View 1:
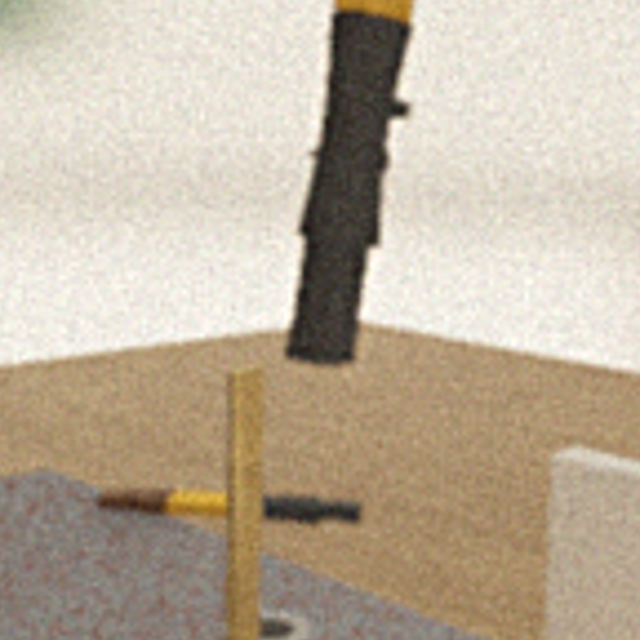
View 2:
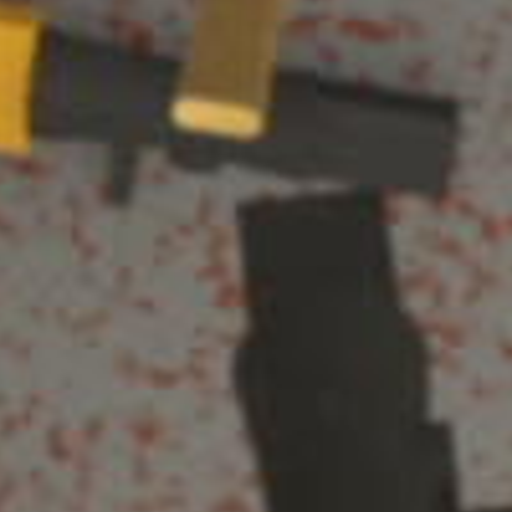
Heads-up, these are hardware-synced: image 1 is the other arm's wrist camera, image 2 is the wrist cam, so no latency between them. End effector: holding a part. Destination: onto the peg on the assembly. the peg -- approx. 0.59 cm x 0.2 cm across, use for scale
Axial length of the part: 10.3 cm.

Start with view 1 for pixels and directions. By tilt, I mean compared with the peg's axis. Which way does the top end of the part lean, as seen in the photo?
Right

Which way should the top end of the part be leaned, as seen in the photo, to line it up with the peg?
Left

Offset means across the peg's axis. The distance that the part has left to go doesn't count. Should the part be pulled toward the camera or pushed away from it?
pulled

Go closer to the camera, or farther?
Closer.

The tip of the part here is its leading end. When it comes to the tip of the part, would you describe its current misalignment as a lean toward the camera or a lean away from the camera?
Toward

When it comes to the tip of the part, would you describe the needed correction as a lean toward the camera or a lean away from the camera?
Away

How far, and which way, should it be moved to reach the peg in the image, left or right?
9.8 mm left
